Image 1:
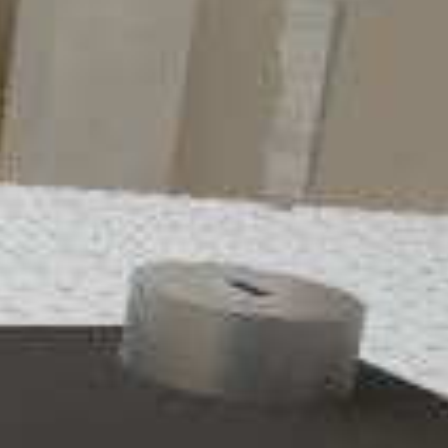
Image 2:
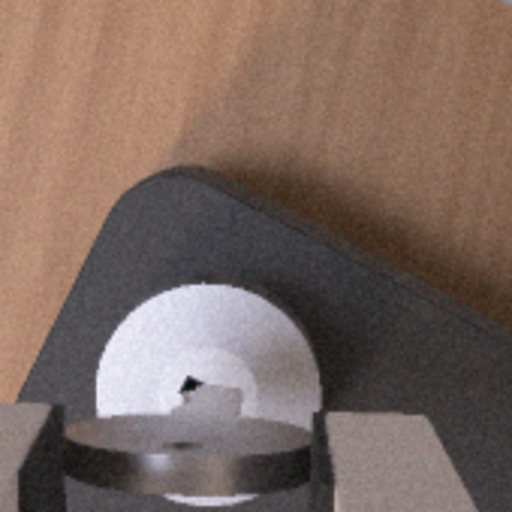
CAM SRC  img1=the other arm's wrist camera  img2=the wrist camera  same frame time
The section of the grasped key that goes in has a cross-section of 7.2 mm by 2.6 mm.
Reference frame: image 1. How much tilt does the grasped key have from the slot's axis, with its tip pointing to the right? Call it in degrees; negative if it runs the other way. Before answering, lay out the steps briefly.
Tip at x=278, y=209
20 mm back along its center line: x=306, y=51
If it were straight, that would be at x=304, y=51
The difference has a component of 2.1 px to the right
At about 8.09 px/mm, that's 2.1 / 8.09 = 0.3 mm
Its rear end leans asin(0.3 / 20) = 1° that way, so its tip points to the left
Answer: -1
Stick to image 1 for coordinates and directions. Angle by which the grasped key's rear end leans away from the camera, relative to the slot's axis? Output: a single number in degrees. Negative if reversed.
4
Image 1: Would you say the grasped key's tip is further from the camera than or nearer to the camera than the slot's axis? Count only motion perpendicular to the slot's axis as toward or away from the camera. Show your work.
Image 1: tip at x=278, y=209, slot at x=249, y=289
Image 2: tip at x=213, y=395, slot at x=207, y=396
Let g be the gap along the axis, d the offset away from image 1's camera, and s the offset to the right in image 1
s ≈ 2.1 mm
In image 1 it looks 10.4 mm out along the axis: 0.98 g + 0.2 d = 10.4
In image 2 it looks -0.4 mm out along the axis: 0.21 g - 0.77 d - 0.6 s = -0.4
Solving: g = 10.3 mm, d = 1.7 mm
Answer: Further
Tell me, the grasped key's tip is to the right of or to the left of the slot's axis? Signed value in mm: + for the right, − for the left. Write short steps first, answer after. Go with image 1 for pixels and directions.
Tip at x=278, y=209, slot at x=249, y=289
Gap along the axis ≈ 10.2 mm
Pushed straight in, it lands at x=266, y=289
Its miss has a component of 16.9 px to the right
Scale that way ≈ 7.98 px/mm
Offset = 16.9 / 7.98 = 2.1 mm
Answer: 2.1
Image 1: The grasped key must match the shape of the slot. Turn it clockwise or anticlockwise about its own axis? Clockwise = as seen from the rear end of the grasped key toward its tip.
Clockwise
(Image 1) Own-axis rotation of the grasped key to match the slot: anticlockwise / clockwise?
Clockwise
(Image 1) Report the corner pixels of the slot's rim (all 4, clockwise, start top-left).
x=223, y=281, x=241, y=282, x=275, y=296, x=257, y=296
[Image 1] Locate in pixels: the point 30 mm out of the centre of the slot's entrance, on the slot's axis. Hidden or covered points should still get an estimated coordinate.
x=286, y=52
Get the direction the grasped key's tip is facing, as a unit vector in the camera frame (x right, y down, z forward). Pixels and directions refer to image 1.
[-0.17, 0.98, 0.12]
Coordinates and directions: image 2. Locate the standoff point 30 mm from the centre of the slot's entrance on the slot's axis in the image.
x=194, y=453
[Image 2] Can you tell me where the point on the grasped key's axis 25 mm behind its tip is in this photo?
x=199, y=428
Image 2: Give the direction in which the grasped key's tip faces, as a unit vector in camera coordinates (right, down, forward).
[0.07, -0.16, 0.99]
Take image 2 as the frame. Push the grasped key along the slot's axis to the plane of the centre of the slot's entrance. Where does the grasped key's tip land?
x=217, y=379
